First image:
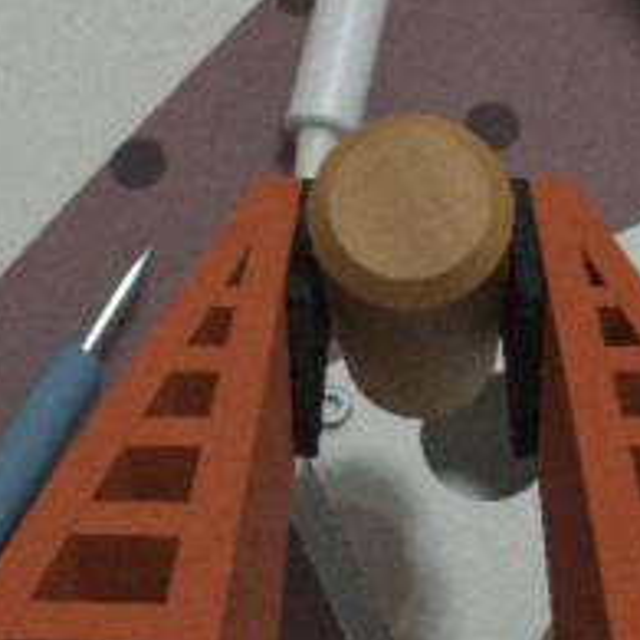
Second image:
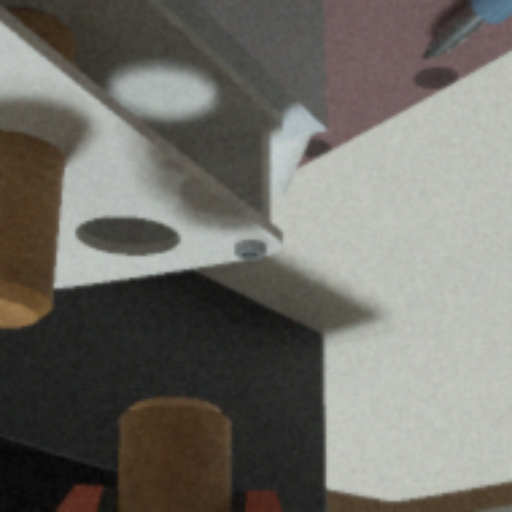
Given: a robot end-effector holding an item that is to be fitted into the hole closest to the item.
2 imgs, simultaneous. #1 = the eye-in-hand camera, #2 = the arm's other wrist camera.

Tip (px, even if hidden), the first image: (420, 347)
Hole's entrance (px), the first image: (487, 435)
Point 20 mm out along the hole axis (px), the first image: (495, 391)
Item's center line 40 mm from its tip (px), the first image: (411, 229)
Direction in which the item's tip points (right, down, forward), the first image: [0.02, 0.29, 0.96]
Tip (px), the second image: (175, 409)
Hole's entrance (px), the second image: (127, 236)
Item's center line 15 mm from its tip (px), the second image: (174, 498)
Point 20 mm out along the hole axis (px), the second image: (121, 349)
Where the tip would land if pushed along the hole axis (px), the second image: (181, 242)
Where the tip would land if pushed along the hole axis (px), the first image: (420, 417)

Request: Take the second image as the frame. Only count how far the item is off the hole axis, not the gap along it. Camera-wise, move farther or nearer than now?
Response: Nearer

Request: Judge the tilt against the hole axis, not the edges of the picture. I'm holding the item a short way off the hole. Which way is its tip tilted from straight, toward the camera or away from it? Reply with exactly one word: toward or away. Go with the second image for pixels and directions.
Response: away

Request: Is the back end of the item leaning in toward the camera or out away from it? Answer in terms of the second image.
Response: toward

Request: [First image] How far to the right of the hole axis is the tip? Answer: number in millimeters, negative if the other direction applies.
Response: -9.0

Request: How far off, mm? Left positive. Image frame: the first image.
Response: 9.0 mm
